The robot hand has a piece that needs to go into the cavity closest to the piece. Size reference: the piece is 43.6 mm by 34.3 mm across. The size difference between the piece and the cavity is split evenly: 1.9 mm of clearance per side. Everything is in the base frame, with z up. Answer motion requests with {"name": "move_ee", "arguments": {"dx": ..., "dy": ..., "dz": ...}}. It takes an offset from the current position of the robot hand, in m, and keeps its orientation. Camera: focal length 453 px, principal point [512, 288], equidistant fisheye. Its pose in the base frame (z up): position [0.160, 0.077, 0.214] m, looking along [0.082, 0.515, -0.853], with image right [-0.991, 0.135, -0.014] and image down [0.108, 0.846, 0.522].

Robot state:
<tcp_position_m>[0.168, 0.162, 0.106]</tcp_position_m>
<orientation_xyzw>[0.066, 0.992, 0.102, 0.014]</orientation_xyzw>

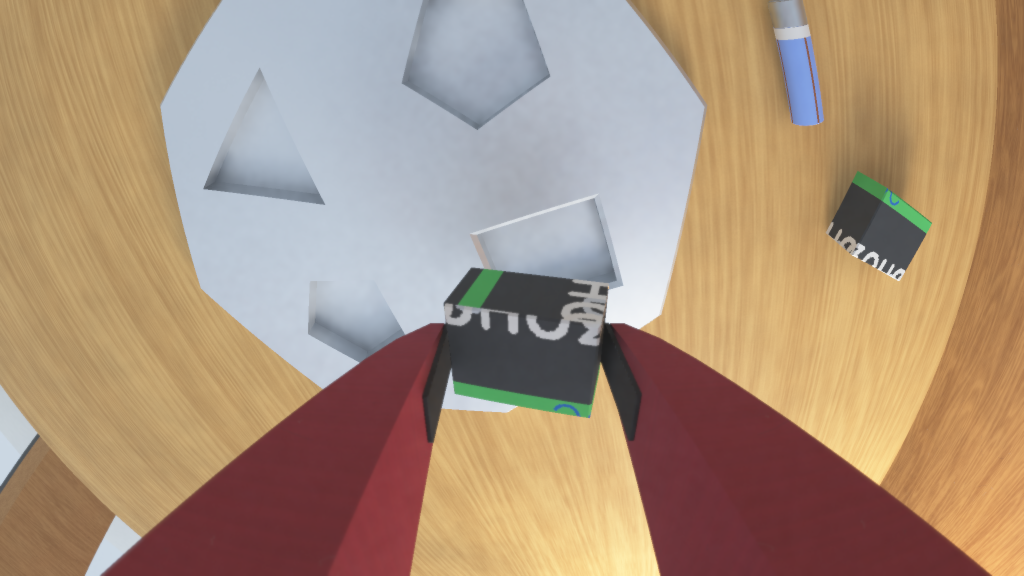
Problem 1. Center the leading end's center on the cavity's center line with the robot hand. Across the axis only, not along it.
{"name": "move_ee", "arguments": {"dx": -0.006, "dy": -0.001, "dz": 0.000}}
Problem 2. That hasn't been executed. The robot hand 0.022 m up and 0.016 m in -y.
{"name": "move_ee", "arguments": {"dx": 0.000, "dy": -0.016, "dz": 0.022}}
